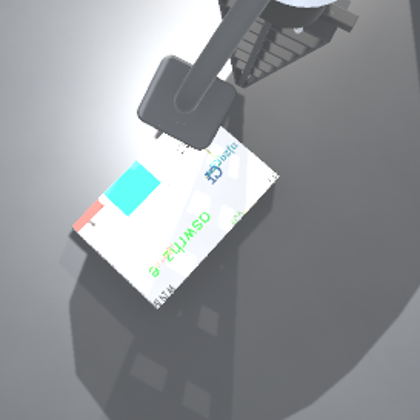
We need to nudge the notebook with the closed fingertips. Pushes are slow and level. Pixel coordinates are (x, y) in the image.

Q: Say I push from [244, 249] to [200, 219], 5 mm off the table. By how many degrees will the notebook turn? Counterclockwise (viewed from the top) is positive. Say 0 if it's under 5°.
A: 0
